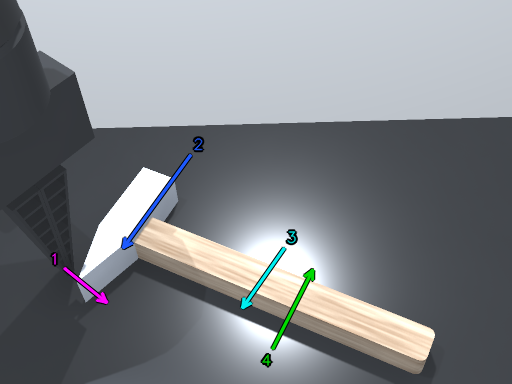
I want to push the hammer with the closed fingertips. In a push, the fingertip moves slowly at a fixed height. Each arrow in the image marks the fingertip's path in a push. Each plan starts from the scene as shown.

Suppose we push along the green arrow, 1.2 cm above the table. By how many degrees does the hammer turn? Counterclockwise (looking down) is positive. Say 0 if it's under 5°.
19

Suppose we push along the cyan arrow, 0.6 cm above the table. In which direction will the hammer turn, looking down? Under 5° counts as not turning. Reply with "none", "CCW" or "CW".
CW
